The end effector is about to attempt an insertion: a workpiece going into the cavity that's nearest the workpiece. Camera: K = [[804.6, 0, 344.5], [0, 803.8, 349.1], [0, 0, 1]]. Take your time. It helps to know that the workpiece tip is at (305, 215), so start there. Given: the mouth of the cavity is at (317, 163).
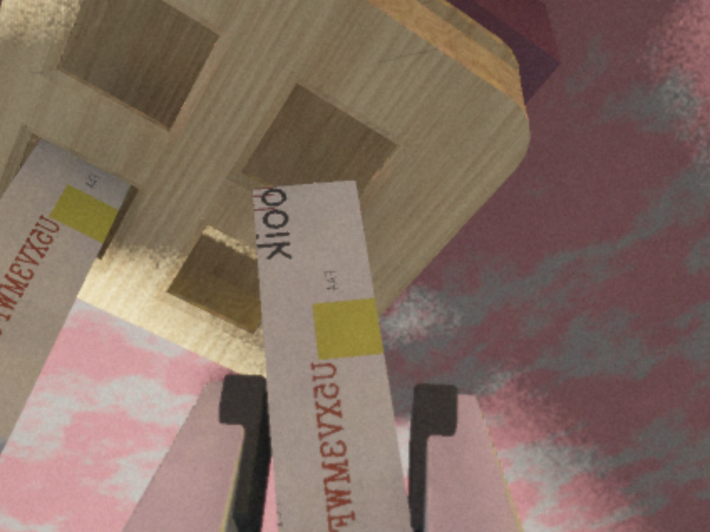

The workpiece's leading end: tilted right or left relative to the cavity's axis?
Left

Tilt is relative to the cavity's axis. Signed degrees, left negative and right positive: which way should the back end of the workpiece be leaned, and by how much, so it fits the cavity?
-13.2°

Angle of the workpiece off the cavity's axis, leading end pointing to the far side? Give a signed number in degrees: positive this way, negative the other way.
-12.8

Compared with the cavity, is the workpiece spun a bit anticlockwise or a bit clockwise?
anticlockwise

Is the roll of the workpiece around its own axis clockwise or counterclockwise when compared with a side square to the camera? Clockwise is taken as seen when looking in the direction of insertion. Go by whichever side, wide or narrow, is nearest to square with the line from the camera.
Clockwise

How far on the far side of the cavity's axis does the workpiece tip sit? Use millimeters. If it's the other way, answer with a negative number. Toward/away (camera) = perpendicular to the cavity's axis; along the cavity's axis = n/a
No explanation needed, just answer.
7.2

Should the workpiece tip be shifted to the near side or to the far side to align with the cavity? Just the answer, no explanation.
Near side

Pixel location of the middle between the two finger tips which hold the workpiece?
(341, 404)

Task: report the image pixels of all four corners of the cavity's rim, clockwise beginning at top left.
(296, 86), (399, 149), (336, 229), (239, 175)

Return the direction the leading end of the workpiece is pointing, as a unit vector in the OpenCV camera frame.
[-0.11, -0.85, 0.51]

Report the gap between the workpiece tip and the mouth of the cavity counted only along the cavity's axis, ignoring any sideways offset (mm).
4.9

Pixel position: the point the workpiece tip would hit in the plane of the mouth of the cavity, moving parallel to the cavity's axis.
(308, 198)

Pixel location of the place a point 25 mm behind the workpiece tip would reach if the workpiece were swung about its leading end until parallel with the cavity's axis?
(287, 315)

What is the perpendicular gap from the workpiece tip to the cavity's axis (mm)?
7.2

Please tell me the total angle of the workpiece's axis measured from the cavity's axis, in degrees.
18.3
